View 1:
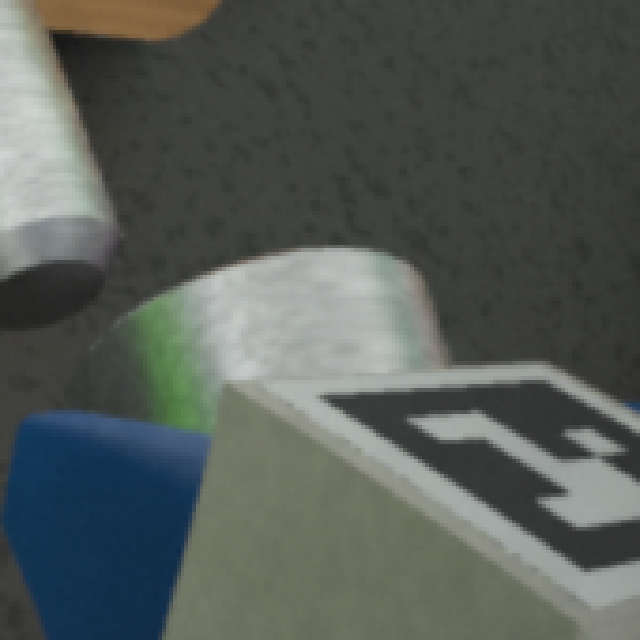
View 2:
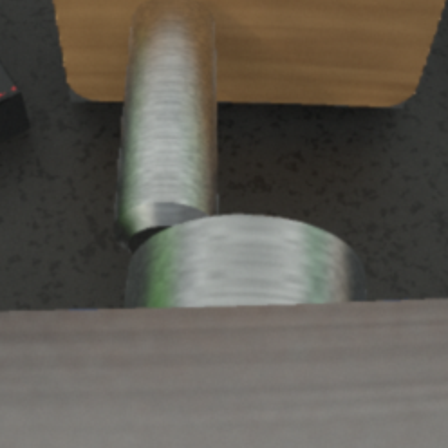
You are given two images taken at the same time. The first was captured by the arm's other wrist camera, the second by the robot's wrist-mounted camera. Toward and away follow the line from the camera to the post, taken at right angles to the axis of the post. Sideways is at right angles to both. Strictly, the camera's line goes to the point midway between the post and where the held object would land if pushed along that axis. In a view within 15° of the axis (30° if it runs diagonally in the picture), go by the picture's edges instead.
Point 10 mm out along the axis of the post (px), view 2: (163, 318)
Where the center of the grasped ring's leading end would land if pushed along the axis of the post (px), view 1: (206, 234)
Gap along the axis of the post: 9.2 mm
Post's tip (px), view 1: (42, 296)
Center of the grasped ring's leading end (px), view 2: (246, 279)
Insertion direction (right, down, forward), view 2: [0.02, -0.87, 0.50]
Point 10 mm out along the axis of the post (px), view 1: (78, 430)
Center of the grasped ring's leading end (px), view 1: (248, 357)
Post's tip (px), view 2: (165, 246)
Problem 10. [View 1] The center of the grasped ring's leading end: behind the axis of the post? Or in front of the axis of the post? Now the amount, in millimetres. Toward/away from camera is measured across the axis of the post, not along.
In front, 0.4 mm
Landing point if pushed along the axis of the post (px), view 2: (244, 209)
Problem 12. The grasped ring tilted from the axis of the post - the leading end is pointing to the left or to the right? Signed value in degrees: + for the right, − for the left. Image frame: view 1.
2
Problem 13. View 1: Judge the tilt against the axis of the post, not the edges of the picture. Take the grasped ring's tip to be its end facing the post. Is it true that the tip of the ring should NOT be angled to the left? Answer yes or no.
no
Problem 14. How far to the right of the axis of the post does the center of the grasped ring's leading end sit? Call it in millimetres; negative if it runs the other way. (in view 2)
9.4
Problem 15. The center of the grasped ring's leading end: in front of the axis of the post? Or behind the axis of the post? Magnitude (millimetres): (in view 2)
In front, 7.9 mm
